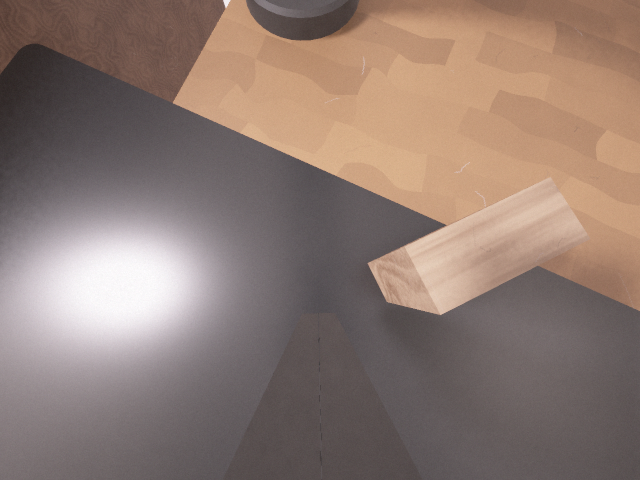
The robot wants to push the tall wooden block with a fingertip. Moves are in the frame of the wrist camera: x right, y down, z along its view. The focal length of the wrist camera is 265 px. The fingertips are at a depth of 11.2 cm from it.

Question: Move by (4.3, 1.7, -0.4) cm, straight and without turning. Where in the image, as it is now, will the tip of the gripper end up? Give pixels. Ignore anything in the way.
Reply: (423, 368)

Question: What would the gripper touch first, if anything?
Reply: Nothing

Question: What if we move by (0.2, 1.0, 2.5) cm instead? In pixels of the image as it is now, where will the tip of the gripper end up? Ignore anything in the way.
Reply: (323, 327)

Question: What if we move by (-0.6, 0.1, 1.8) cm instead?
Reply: (305, 313)
